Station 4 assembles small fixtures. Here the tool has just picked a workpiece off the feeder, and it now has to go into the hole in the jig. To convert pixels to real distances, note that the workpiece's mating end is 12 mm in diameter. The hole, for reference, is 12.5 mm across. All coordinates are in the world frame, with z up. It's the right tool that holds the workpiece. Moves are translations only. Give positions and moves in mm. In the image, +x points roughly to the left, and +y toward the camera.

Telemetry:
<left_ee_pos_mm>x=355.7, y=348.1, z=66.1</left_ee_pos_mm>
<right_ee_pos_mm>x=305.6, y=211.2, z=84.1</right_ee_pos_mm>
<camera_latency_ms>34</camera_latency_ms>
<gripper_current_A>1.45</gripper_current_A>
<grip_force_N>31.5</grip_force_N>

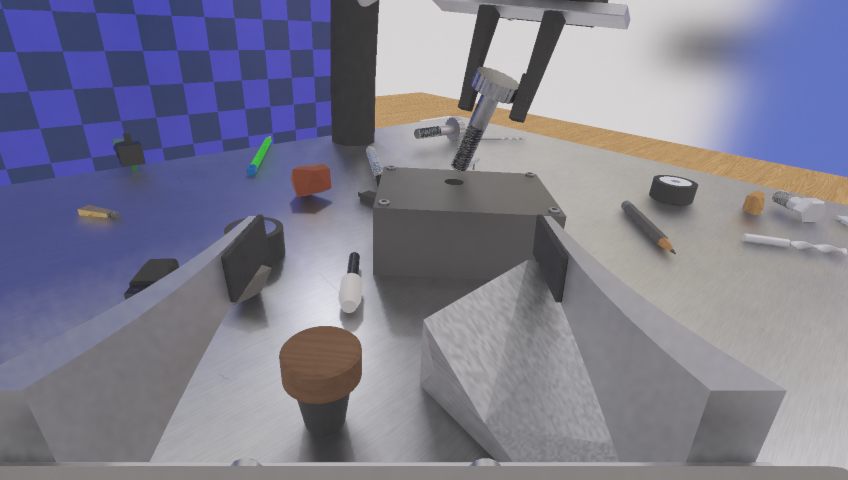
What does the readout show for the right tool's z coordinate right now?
84.1 mm
